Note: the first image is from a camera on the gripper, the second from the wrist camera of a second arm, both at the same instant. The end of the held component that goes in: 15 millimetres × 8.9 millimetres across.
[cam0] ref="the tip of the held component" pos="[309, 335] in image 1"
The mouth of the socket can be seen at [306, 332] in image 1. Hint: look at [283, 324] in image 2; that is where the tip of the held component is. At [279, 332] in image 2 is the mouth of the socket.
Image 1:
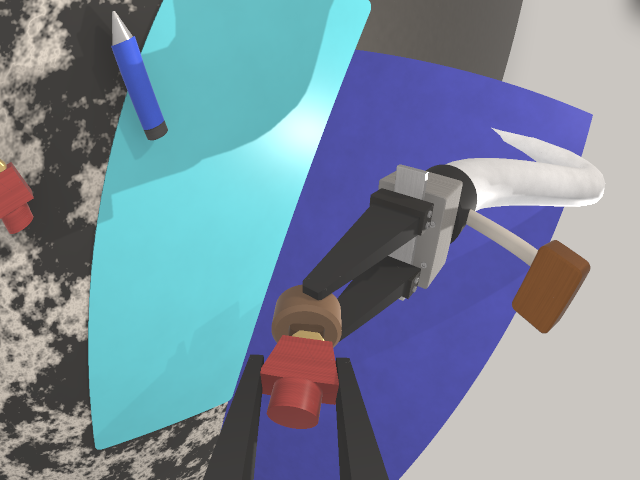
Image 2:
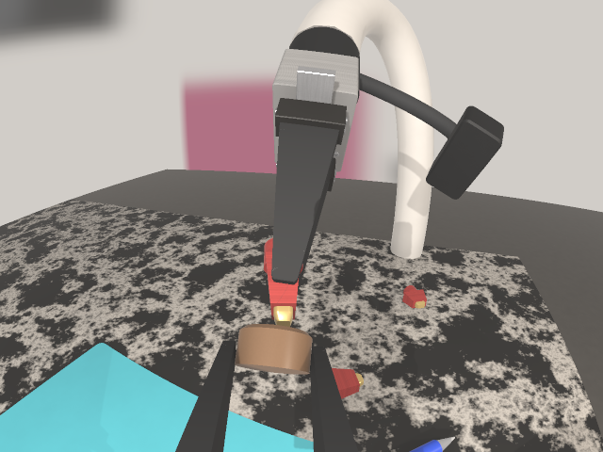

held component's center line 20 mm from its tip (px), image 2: [283, 286]
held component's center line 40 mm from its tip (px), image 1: [293, 411]
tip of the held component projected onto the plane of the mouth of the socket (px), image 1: [309, 330]
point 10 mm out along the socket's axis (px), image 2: [282, 311]
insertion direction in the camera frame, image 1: [0.02, -0.46, 0.89]
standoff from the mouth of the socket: 0.004 m
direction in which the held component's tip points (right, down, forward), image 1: [0.13, -0.55, 0.83]
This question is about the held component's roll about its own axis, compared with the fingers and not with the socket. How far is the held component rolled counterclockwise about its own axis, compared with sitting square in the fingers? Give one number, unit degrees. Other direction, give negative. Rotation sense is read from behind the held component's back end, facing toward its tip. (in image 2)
1
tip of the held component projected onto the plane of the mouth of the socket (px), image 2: [282, 331]
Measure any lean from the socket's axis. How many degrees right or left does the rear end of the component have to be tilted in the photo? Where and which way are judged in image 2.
6° right.
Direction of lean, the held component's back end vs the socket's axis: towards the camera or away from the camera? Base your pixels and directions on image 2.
away
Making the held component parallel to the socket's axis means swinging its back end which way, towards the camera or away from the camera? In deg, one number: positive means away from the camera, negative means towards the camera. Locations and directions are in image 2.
-6
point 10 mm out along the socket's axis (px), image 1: [305, 347]
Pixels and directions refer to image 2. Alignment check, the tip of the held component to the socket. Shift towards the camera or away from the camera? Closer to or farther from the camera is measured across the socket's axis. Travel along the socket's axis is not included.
away
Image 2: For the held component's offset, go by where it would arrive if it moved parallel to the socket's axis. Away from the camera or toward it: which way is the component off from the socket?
toward
